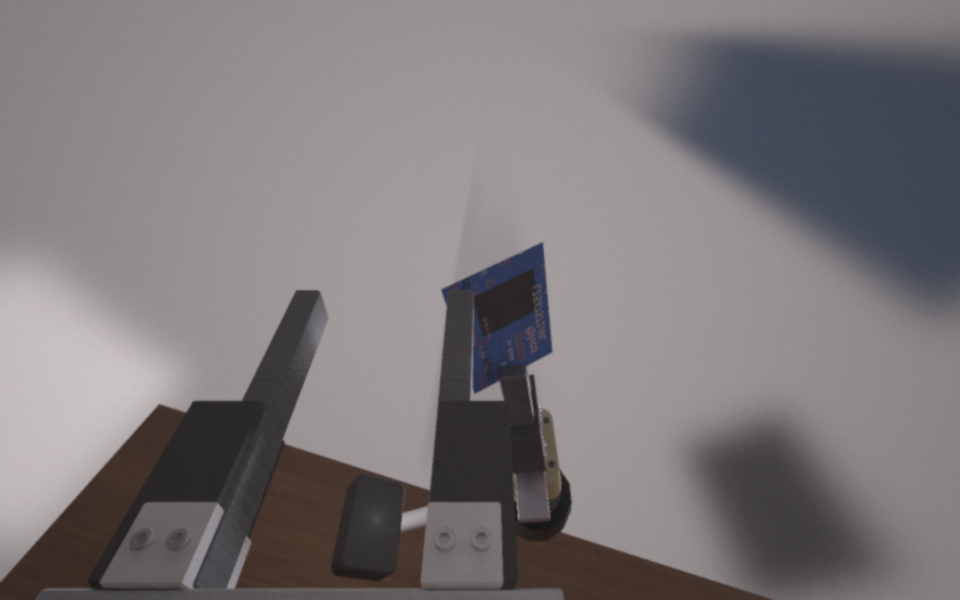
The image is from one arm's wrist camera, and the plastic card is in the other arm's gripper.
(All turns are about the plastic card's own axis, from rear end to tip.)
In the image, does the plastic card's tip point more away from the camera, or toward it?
toward
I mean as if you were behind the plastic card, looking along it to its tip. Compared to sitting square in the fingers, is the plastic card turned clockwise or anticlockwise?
clockwise
